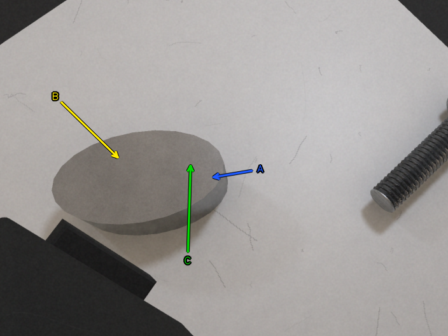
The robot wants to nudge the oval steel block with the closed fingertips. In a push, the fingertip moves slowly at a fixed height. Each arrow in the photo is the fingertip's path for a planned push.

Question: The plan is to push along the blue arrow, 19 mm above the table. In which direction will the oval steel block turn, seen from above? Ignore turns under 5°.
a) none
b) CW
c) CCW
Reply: a
